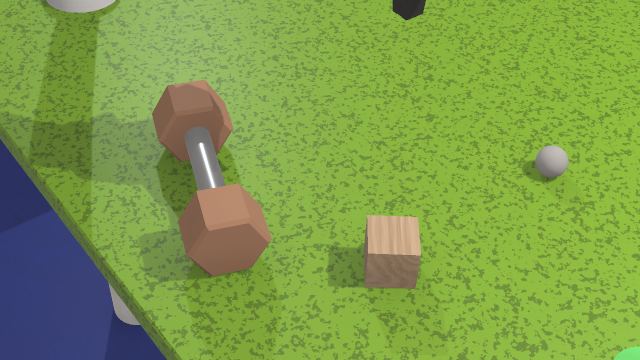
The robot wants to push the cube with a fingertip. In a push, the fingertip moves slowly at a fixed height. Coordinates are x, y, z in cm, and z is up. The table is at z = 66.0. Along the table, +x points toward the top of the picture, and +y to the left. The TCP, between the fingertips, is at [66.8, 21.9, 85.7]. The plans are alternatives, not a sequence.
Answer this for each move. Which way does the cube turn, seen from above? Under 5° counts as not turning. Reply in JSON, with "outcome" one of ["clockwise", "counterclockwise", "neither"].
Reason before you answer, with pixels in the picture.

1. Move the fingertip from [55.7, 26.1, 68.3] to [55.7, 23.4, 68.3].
Center of mass: [391, 251]
Path: [343, 265] to [377, 266]
Looking along the push, its line passes 1.8 cm right of the center of mass.
Pushing on the right turns it counterclockwise.
Answer: {"outcome": "counterclockwise"}

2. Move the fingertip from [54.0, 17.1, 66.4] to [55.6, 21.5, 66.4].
Center of mass: [391, 251]
Path: [452, 298] to [397, 282]
Looking along the push, its line passes 1.6 cm left of the center of mass.
Pushing on the left turns it clockwise.
Answer: {"outcome": "clockwise"}

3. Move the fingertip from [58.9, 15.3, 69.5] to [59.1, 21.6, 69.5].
Center of mass: [391, 251]
Path: [472, 229] to [397, 227]
Looking along the push, its line passes 1.6 cm right of the center of mass.
Pushing on the right turns it counterclockwise.
Answer: {"outcome": "counterclockwise"}

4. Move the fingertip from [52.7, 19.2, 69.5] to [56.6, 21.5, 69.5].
Center of mass: [391, 251]
Path: [433, 286] to [400, 249]
The line of the push goes through the center of mass.
The fingertip meets that side 32° from head-on, so it slides along it, and the force ends up right of the center of mass.
That turns it counterclockwise.
Answer: {"outcome": "counterclockwise"}

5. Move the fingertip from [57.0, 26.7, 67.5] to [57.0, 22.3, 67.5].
Center of mass: [391, 251]
Path: [336, 259] to [388, 260]
Looking along the push, its line passes 0.5 cm right of the center of mass.
Pushing on the right turns it counterclockwise.
Answer: {"outcome": "counterclockwise"}
